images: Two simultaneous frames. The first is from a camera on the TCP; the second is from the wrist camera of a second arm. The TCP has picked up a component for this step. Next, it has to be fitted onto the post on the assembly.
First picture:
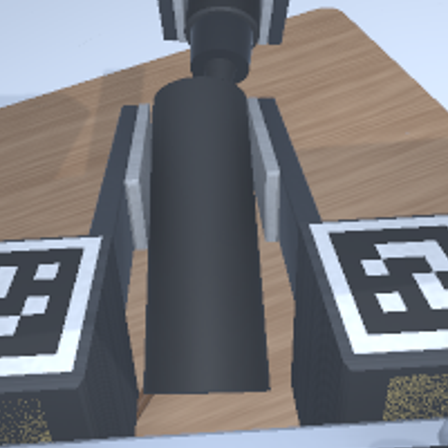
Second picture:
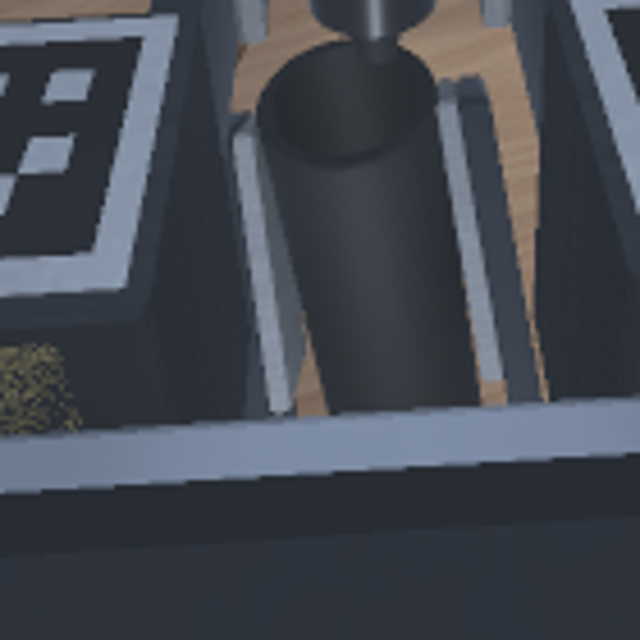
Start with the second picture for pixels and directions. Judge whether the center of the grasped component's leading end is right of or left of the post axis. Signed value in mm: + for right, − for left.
-3.4

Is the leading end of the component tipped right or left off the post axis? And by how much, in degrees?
Left, 5 degrees

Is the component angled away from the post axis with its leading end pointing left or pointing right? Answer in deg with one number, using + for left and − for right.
5

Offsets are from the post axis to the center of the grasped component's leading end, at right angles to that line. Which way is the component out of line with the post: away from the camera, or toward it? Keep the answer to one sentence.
It is out of line toward the camera.

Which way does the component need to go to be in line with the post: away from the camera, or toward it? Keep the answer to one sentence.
It needs to go away from the camera.

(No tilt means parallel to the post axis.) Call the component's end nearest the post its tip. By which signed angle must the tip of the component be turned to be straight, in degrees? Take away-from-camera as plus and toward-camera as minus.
+3°

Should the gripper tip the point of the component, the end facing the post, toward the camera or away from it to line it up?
Away from it
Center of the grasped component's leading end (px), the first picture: (200, 102)
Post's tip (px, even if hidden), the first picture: (218, 92)
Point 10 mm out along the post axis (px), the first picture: (215, 134)
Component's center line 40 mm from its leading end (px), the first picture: (205, 322)
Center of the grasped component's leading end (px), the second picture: (345, 97)
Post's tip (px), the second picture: (376, 51)
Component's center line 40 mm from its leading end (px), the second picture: (396, 357)
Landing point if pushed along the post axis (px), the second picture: (342, 65)
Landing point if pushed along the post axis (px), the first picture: (201, 86)

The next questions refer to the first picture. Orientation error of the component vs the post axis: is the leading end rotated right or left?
Left

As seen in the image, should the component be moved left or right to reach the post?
Right
